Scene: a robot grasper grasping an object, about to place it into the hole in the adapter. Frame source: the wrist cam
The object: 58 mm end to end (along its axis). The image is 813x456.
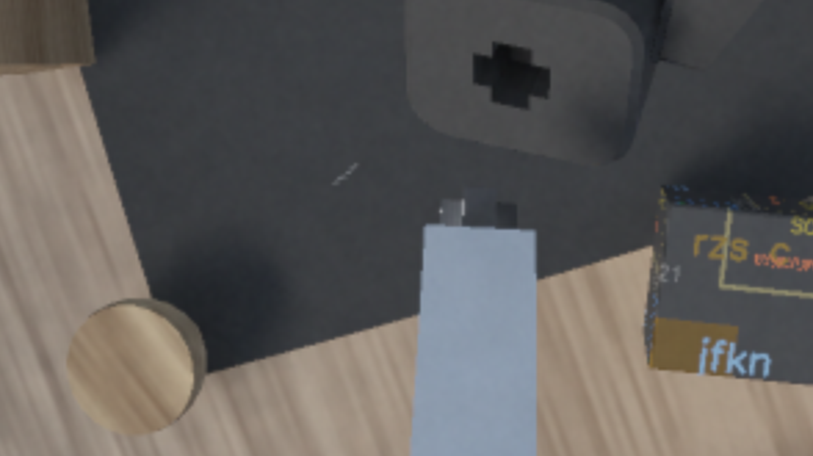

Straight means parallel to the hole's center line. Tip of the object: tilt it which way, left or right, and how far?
15° to the right

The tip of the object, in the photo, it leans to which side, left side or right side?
left

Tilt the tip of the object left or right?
Right

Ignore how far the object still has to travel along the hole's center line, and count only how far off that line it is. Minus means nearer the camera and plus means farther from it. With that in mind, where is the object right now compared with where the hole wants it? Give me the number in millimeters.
+2.4 mm

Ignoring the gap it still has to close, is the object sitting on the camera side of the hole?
No

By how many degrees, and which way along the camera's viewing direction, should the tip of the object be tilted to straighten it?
3° toward the camera

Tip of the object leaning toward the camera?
No

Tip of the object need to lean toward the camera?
Yes

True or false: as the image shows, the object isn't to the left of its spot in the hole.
True
